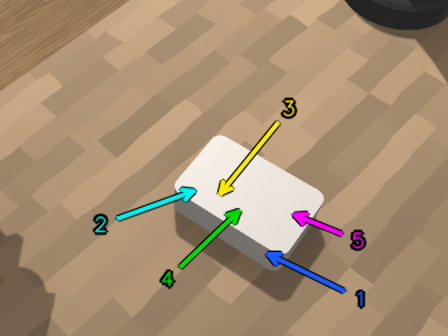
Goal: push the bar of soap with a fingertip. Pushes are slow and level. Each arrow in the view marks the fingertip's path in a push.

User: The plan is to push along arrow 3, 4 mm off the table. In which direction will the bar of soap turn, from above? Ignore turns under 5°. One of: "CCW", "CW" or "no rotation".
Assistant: CCW
